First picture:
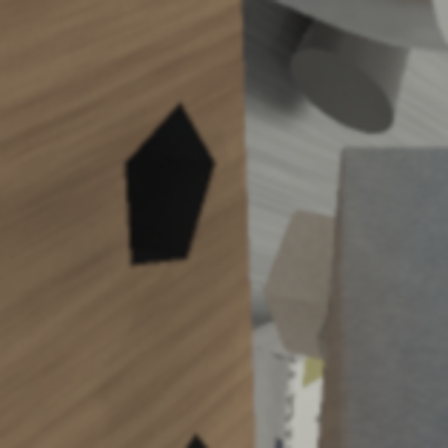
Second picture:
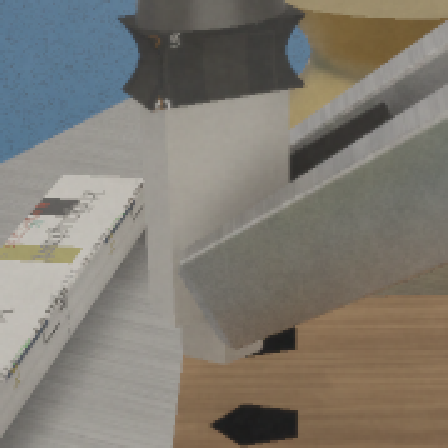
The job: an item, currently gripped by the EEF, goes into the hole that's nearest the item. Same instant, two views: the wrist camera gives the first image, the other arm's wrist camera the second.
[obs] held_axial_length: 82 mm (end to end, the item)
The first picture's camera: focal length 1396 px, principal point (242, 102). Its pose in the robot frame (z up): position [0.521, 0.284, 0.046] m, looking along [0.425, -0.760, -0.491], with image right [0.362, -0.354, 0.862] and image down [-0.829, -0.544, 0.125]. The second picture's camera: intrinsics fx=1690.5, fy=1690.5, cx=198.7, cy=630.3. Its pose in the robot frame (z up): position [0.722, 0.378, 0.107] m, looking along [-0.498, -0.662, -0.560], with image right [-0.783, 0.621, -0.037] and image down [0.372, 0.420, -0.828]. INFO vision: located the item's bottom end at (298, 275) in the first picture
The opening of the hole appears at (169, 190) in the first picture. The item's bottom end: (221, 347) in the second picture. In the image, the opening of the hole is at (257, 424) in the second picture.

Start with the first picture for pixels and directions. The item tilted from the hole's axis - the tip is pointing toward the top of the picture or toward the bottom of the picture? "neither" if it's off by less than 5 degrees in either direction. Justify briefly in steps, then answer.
Tip at (298, 275)
10 mm back along its center line: (398, 296)
If it were straight, that would be at (399, 296)
The difference has a component of 0.3 px toward the bottom of the picture
At about 11.49 px/mm, that's 0.3 / 11.49 = 0.0 mm
Its tail end leans asin(0.0 / 10) = 0° that way
So: neither
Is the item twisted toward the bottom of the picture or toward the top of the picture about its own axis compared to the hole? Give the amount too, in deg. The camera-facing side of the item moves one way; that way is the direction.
25 degrees down
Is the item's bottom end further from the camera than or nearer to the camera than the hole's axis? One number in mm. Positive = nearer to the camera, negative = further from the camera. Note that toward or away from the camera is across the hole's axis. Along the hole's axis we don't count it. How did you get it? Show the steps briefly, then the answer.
The first picture: tip at (298, 275), hole at (169, 190)
The second picture: tip at (221, 347), hole at (257, 424)
Let g be the gap along the axis, d the offset away from the first picture's camera, and s the offset downward in the first picture
s ≈ 5.2 mm
In the first picture it looks 13.0 mm out along the axis: 0.85 g + 0.53 d - 0.01 s = 13.0
In the second picture it looks -5.8 mm across the axis (right is positive): -0.89 d + 0.46 s = -5.8
Solving: g = 9.6 mm, d = 9.2 mm
So: -9.2
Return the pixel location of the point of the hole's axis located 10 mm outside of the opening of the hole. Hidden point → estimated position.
(266, 208)
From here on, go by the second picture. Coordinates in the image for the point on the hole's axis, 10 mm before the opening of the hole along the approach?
(256, 368)
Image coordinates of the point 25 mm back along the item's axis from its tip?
(216, 200)
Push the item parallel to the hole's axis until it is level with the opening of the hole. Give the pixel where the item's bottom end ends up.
(223, 401)
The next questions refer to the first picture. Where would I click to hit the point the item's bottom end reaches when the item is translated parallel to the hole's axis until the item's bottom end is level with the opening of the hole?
(208, 256)
